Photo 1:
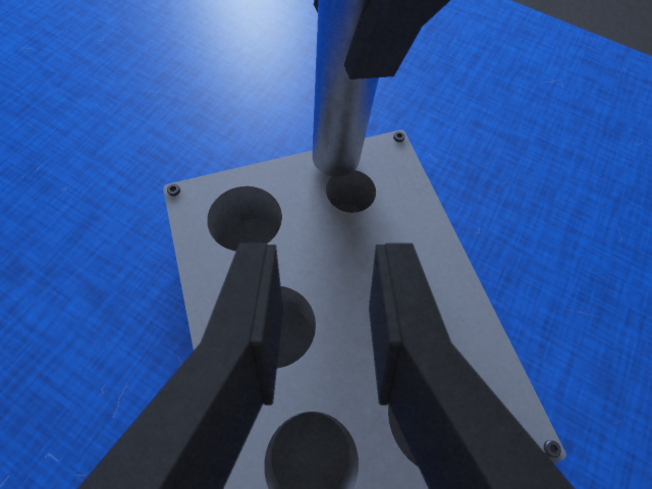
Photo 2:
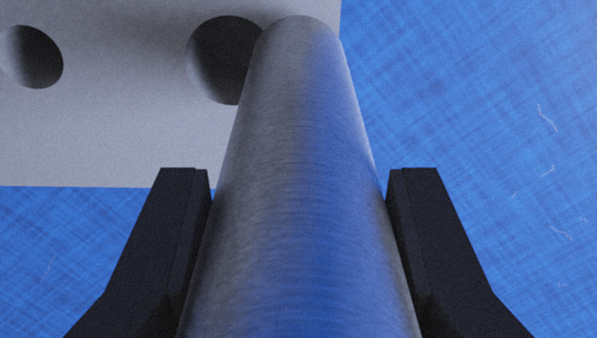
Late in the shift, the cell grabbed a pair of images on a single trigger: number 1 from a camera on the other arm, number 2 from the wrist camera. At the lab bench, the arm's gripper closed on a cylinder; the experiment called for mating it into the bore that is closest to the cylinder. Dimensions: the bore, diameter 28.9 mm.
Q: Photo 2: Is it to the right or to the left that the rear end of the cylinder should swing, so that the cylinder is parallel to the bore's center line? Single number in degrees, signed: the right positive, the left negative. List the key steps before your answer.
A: Tip at (298, 59)
50 mm back along its center line: (298, 131)
If it were straight, that would be at (303, 131)
The difference has a component of 4.7 px to the left
At about 4.63 px/mm, that's 4.7 / 4.63 = 1.0 mm
Its rear end leans asin(1.0 / 50) = 1° that way, so its tip points to the right
Answer: +1
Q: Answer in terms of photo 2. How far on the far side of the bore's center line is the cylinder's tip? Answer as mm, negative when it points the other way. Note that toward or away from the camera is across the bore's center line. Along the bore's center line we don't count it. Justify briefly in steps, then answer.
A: Photo 2: tip at (298, 59), bore at (231, 62)
Photo 1: tip at (335, 158), bore at (351, 190)
Let g be the gap along the axis, d the offset away from photo 2's camera, and s the offset to the right in photo 2
s ≈ 20.3 mm
In photo 2 it looks -7.3 mm out along the axis: 0.32 g + 0.93 d - 0.19 s = -7.3
In photo 1 it looks 16.4 mm out along the axis: 0.54 g + 0.32 d + 0.78 s = 16.4
Solving: g = 4.1 mm, d = -5.1 mm
Answer: -5.1
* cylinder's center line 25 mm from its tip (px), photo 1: (339, 130)
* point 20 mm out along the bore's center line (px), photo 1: (355, 170)
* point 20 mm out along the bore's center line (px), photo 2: (224, 85)
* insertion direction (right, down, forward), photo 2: [-0.02, -0.50, 0.87]
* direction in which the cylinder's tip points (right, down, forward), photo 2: [0.00, -0.50, 0.87]
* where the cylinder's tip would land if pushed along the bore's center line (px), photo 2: (298, 56)
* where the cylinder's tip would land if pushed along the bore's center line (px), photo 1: (335, 162)
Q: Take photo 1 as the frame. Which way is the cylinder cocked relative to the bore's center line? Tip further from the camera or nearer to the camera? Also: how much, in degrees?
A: further, 1°
